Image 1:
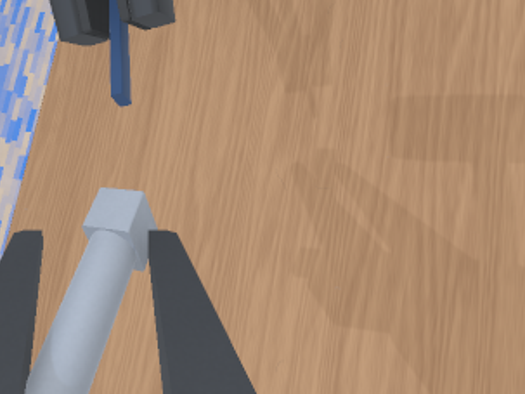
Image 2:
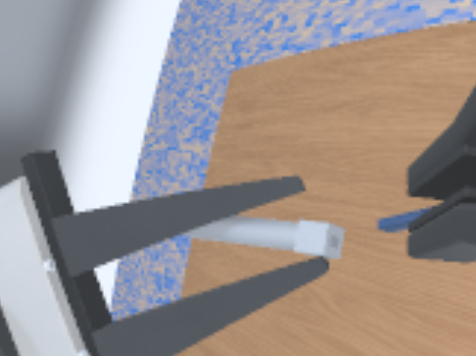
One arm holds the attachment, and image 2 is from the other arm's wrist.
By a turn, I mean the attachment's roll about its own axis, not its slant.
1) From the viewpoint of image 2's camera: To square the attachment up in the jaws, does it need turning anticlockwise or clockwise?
Anticlockwise

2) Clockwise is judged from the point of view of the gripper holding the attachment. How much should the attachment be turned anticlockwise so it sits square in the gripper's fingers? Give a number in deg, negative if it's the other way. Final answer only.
-18.9
